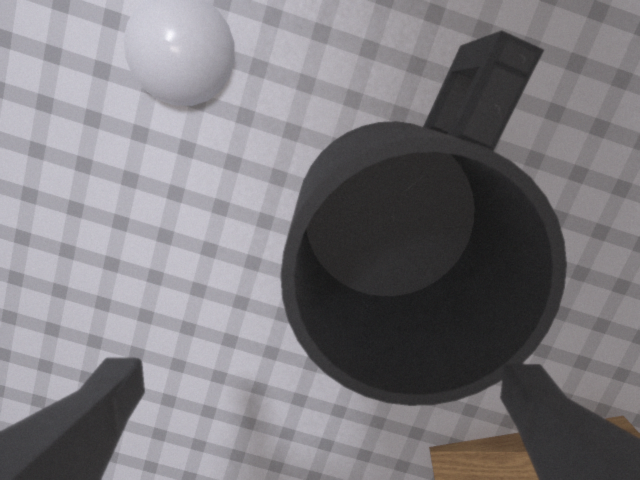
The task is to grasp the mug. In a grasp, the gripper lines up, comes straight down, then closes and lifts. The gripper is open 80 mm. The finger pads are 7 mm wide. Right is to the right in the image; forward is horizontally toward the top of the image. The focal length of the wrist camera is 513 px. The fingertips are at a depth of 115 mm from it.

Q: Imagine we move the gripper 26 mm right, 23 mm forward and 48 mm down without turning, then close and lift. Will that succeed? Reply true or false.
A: true

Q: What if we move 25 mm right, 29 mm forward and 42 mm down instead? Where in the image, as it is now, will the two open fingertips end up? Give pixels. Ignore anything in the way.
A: [272, 209] and [552, 212]

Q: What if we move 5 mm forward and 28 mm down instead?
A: [177, 306] and [469, 310]

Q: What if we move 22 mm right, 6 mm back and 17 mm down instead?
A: [252, 362] and [562, 367]

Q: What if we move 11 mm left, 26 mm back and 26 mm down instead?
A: [146, 407] and [425, 412]
